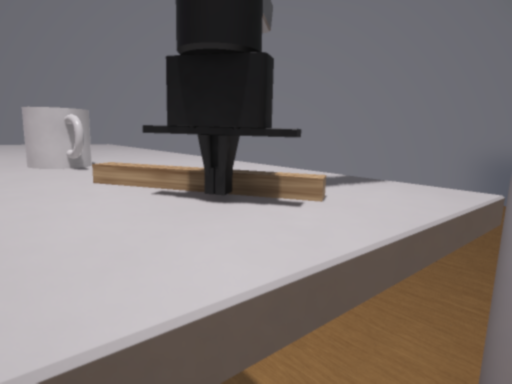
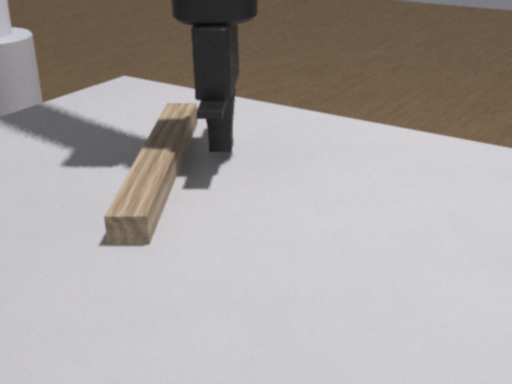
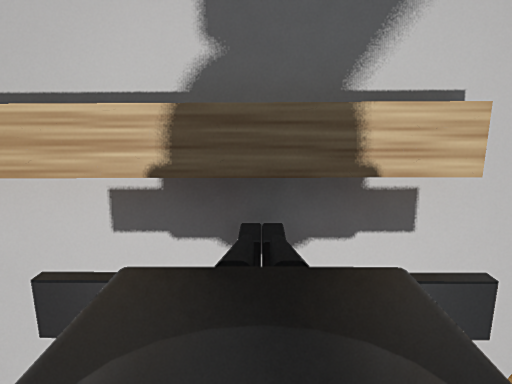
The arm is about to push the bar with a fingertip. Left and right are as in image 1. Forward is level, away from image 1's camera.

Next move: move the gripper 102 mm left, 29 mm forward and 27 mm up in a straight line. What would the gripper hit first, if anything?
Nothing
